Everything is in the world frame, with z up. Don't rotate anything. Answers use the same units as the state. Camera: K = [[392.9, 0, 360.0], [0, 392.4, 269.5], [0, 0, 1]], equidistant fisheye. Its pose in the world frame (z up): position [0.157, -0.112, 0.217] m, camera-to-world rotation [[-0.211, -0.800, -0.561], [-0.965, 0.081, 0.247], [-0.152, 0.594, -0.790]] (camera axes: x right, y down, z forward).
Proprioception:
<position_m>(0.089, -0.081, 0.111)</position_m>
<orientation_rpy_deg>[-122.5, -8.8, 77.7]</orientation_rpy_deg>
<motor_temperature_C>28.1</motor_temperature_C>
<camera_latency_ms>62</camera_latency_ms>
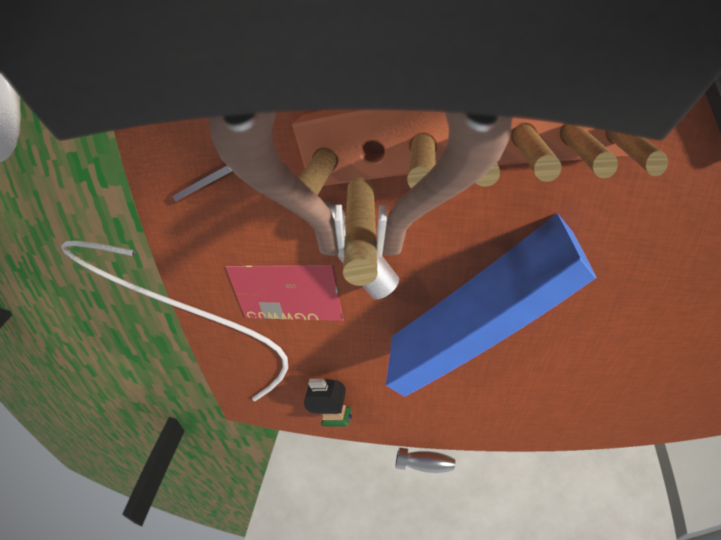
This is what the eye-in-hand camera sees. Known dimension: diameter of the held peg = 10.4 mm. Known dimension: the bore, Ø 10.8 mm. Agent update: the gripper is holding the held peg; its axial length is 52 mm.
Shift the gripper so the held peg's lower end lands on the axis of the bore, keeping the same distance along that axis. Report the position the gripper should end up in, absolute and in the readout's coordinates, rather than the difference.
(0.095, -0.084, 0.111)
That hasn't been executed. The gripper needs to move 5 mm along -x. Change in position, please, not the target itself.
(-0.005, 0.000, 0.000)
